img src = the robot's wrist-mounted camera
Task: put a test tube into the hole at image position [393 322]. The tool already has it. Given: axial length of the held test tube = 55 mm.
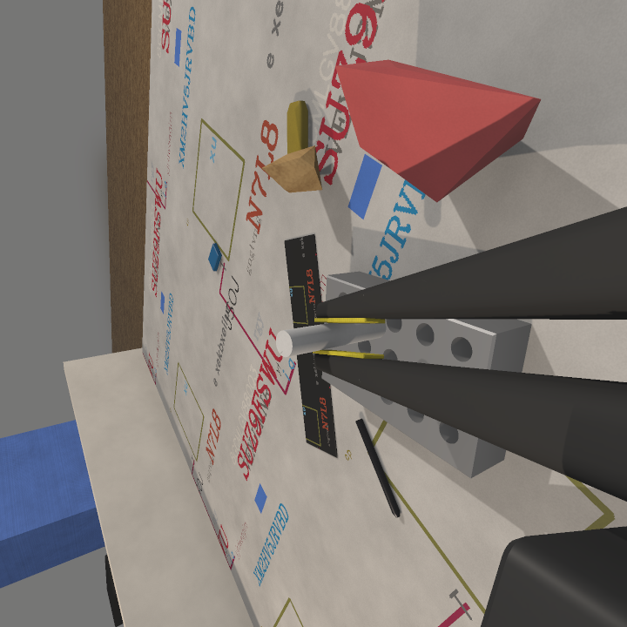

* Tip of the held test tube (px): (378, 326)
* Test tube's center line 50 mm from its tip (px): (293, 342)
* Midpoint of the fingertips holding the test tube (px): (322, 336)
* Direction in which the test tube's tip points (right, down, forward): [0.75, -0.10, 0.65]
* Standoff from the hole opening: 17.5 mm
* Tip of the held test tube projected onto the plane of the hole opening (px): (405, 321)
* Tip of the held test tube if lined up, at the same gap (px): (367, 327)
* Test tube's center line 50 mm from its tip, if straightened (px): (285, 346)
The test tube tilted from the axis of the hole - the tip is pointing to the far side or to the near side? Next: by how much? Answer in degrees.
Far side, 8°
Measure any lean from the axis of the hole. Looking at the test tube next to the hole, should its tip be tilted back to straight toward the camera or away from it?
Its tip should be tilted back toward the camera.
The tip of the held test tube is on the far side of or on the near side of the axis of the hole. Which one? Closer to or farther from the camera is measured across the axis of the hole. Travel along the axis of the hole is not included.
Near side
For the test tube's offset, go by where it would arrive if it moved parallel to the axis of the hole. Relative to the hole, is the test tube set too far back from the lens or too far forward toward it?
Too far forward toward the lens, 7.7 mm.
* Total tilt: 8°
